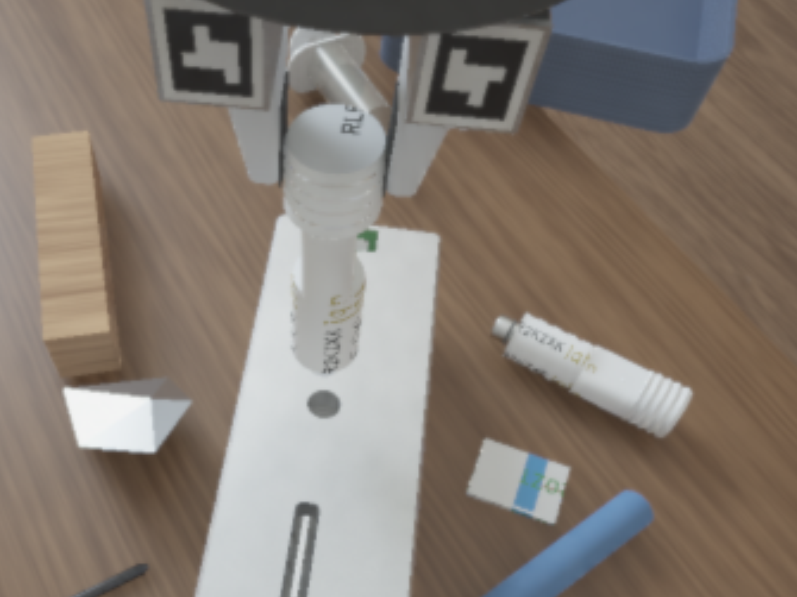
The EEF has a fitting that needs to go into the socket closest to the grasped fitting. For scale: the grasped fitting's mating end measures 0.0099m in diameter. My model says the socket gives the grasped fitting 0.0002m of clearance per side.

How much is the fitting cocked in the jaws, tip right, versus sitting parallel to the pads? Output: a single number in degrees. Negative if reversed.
1.7

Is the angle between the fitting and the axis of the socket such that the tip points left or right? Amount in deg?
1.2° right

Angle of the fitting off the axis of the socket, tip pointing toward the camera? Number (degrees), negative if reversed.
-1.4
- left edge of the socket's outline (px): (307, 402)
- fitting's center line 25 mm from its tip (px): (327, 304)
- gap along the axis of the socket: 19.9 mm
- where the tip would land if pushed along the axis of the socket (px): (320, 401)
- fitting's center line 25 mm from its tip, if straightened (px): (329, 302)
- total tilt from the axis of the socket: 1.8°
